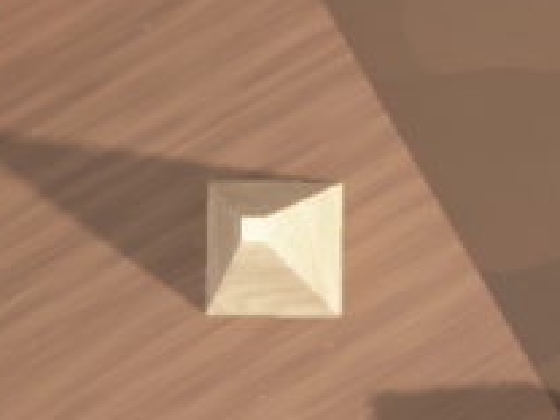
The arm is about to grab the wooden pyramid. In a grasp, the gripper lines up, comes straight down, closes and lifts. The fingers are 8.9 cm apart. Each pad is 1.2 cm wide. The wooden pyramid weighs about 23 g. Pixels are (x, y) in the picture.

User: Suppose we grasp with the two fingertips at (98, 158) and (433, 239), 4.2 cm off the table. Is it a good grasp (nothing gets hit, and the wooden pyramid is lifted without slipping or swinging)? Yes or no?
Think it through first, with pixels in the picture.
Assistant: Way in: clear.
The fingers overlap it by 2.3 cm from their tips.
Width at the pads: 1.8 cm
Once gripped, the pads press on it about 15° from head-on.
Weight: about 23 g
Center of mass: (268, 243), 0.7 cm horizontally from the middle of where it's gripped
The pads can hold that.
Answer: Yes
